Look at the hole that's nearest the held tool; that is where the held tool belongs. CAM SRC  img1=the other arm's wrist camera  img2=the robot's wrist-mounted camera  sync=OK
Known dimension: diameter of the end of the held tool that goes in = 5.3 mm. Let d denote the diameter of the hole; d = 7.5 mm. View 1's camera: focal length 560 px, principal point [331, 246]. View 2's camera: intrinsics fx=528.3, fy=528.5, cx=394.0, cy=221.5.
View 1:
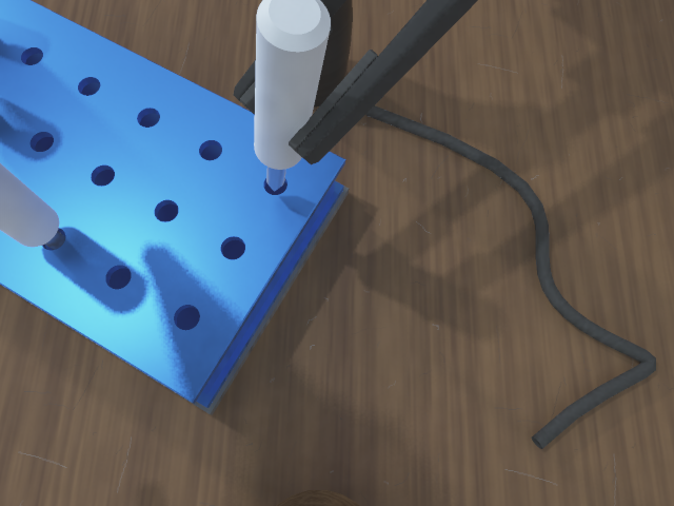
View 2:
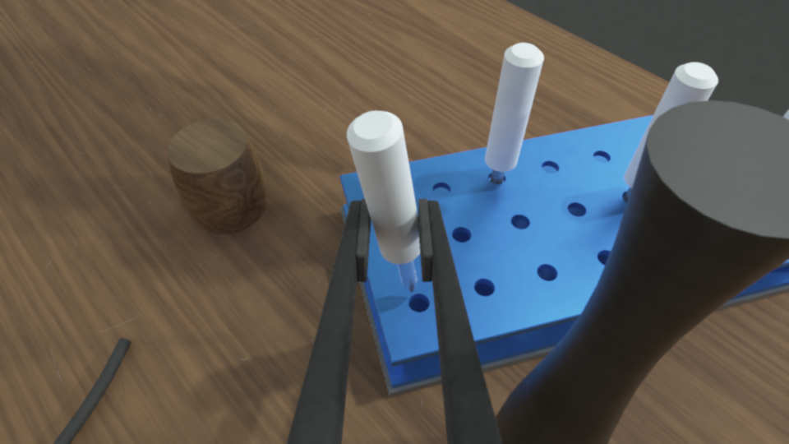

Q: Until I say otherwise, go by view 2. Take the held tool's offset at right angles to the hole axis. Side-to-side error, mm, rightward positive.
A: -3 mm

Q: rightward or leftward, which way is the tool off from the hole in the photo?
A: leftward

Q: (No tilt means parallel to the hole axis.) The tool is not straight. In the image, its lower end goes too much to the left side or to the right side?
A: right

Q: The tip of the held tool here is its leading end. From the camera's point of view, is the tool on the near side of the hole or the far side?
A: The far side.

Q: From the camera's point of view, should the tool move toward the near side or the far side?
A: Toward the near side.

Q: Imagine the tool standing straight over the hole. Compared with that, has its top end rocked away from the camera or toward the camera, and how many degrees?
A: Toward the camera, 3.6 degrees.
